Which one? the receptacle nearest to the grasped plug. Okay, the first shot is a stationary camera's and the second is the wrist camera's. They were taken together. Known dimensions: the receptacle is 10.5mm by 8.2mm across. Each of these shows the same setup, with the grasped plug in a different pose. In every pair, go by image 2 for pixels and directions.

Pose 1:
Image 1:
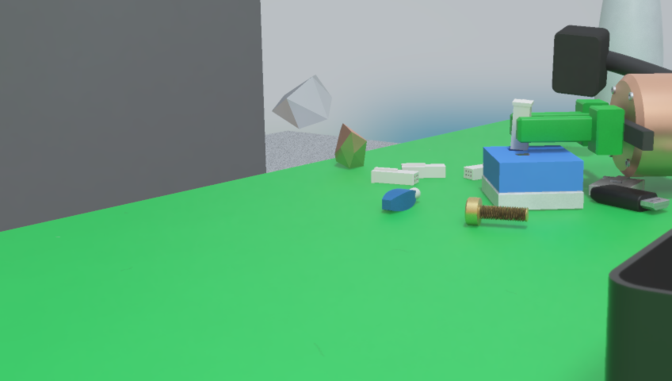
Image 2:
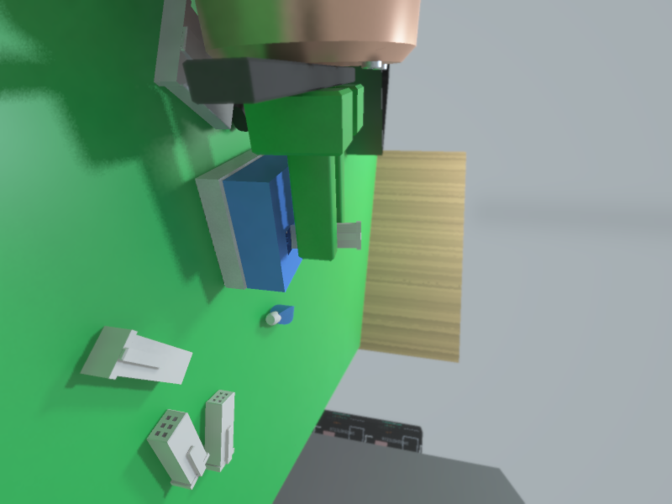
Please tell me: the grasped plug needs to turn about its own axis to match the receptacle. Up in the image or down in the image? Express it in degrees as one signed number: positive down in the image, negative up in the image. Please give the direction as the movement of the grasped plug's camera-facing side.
21
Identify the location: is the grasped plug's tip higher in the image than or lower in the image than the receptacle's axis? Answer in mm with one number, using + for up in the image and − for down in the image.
1.9
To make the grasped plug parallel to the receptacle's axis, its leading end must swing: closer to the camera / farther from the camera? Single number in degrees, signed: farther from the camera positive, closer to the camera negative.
5
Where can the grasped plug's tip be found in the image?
(292, 235)
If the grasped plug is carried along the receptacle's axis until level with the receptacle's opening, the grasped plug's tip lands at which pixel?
(290, 235)
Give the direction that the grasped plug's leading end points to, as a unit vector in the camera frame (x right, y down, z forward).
[-1.00, 0.01, 0.08]

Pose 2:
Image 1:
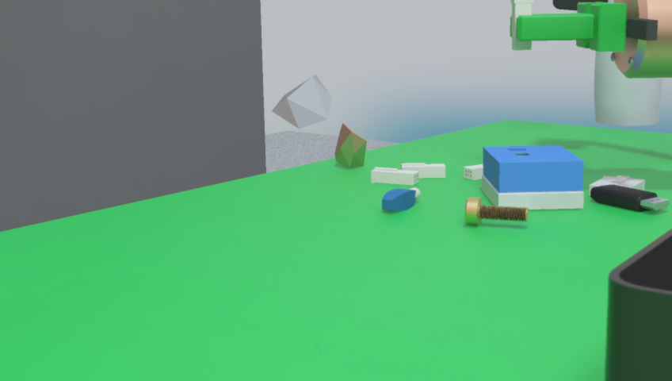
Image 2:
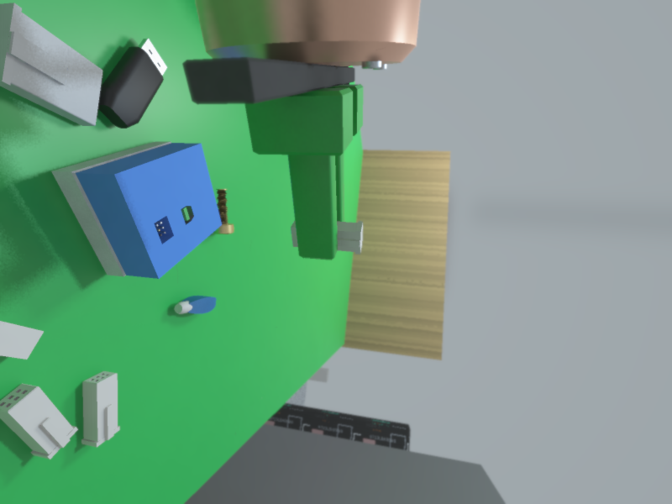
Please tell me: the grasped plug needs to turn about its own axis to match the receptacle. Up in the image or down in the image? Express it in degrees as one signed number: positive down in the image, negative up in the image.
-3
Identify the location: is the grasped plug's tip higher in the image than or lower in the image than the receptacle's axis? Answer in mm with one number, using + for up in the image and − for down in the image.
2.9
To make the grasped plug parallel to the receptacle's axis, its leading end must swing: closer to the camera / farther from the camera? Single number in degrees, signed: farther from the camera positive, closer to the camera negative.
1
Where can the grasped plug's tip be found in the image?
(294, 232)
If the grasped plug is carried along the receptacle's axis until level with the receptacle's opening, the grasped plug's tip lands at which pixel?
(170, 224)
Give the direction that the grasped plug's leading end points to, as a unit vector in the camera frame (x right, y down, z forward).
[-0.98, -0.09, 0.15]

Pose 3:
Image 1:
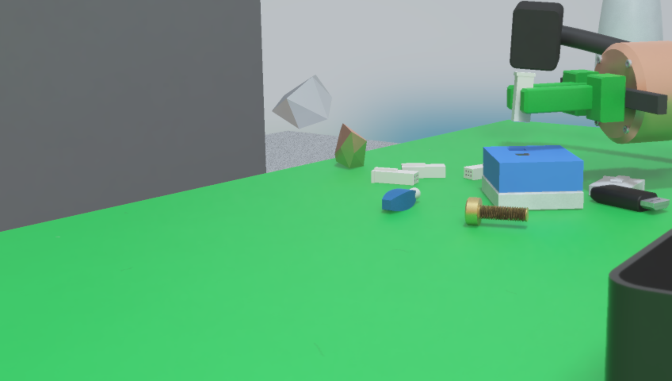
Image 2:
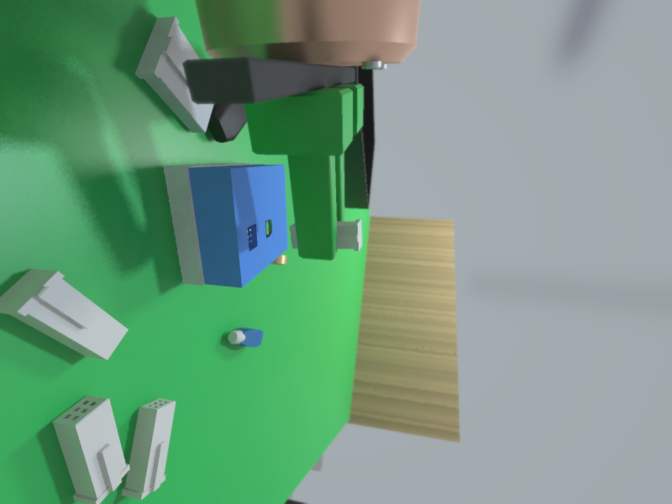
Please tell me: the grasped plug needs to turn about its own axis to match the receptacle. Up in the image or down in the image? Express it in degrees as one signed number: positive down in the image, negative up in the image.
-2
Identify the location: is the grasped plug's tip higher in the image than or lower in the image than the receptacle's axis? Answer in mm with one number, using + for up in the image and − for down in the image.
2.1
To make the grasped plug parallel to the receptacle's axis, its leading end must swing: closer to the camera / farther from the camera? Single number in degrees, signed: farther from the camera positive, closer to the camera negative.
-5
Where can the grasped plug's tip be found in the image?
(293, 235)
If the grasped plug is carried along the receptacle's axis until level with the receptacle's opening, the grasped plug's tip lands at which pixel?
(256, 232)
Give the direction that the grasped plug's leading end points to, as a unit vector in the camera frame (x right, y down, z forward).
[-0.97, -0.01, 0.26]

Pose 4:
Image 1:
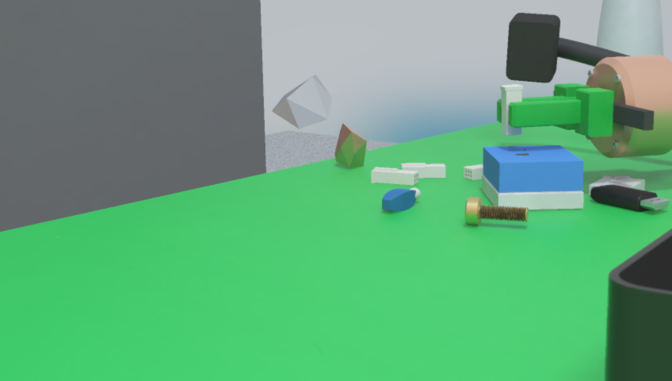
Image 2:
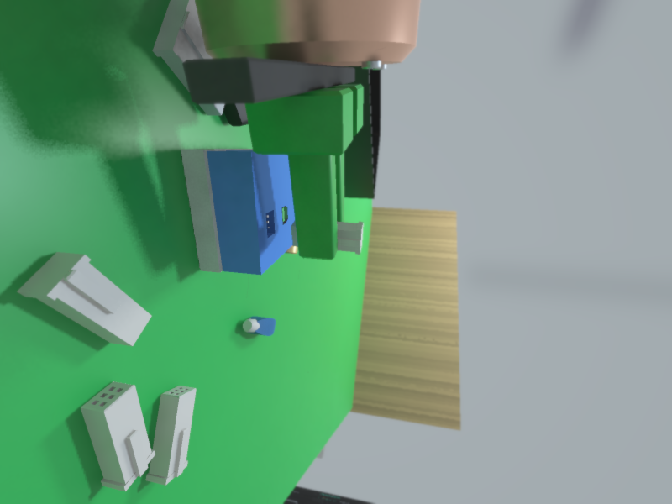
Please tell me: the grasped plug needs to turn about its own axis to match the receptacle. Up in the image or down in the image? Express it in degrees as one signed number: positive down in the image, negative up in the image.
-12
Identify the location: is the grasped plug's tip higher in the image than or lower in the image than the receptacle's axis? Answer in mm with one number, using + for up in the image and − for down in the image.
-3.0
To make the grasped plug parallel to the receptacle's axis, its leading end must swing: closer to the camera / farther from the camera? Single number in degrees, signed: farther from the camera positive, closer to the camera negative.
2
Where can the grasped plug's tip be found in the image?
(294, 232)
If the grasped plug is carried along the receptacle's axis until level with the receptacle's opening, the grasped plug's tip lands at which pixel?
(272, 230)
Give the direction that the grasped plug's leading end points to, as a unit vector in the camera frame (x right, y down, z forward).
[-0.99, -0.09, 0.14]

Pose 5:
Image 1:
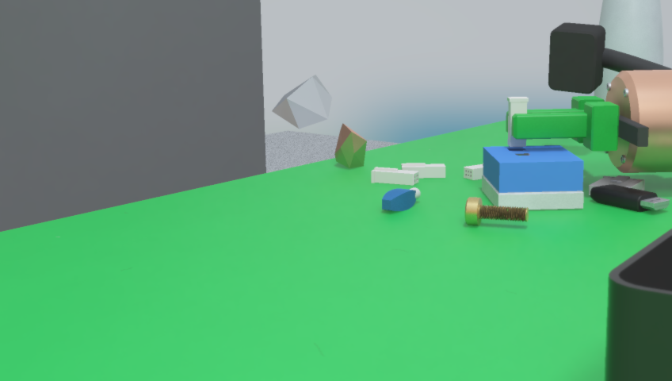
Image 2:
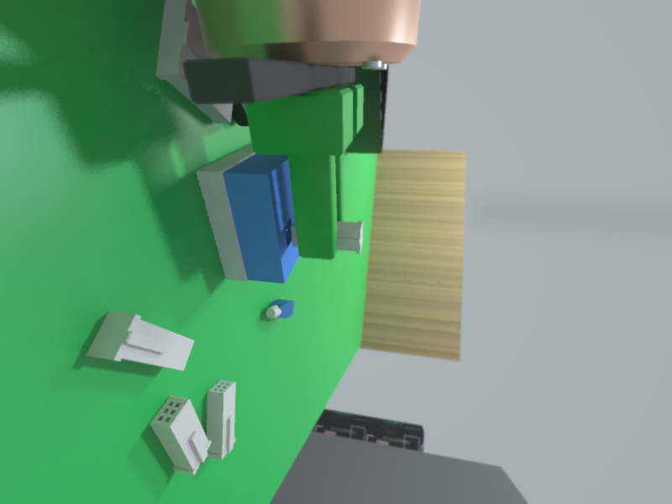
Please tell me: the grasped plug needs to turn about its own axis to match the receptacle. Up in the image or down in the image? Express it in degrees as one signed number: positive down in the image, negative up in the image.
0
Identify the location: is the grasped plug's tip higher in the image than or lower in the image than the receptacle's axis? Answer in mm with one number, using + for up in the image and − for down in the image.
0.0
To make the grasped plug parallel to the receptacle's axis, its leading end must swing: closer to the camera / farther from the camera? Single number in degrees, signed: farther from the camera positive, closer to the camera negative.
0
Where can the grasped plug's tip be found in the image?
(294, 232)
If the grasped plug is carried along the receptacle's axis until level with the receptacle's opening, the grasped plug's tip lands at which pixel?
(289, 232)
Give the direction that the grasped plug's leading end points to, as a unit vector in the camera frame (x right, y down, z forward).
[-0.98, -0.07, 0.17]
